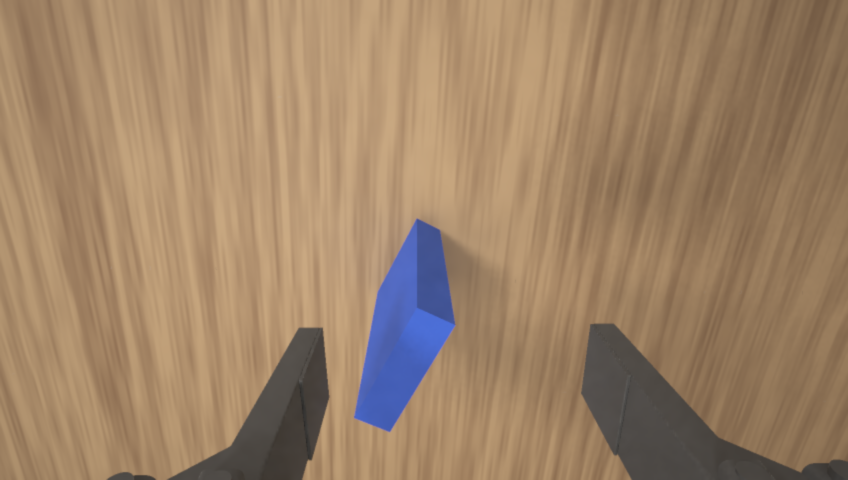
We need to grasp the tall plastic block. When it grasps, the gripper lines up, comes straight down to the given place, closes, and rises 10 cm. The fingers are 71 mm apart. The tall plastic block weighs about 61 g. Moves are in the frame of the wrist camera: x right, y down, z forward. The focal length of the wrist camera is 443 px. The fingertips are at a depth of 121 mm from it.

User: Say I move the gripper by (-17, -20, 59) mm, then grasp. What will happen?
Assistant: It's held firmly, and lifts cleanly.

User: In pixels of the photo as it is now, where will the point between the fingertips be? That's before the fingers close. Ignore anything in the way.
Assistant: (404, 271)

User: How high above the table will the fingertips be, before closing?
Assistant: 60 mm
